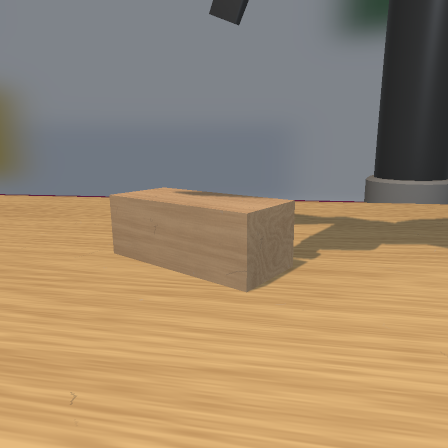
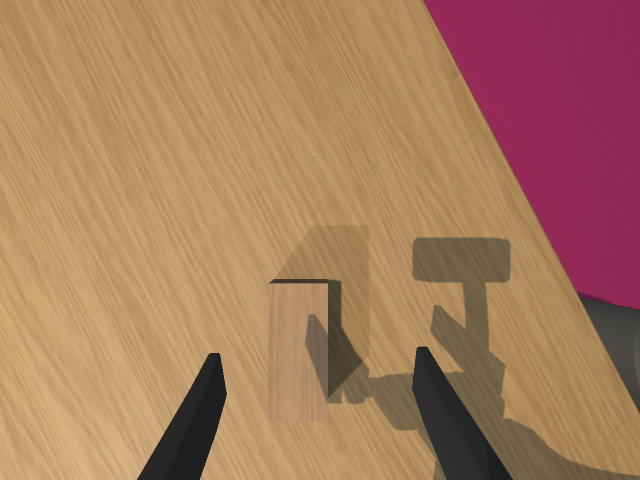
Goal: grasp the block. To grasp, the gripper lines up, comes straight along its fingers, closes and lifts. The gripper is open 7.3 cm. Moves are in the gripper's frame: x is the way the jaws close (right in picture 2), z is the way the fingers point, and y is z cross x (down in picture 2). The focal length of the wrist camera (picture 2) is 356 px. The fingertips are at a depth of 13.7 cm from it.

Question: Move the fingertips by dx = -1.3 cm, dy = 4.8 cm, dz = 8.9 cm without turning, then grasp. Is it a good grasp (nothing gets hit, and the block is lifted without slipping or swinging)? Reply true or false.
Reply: true
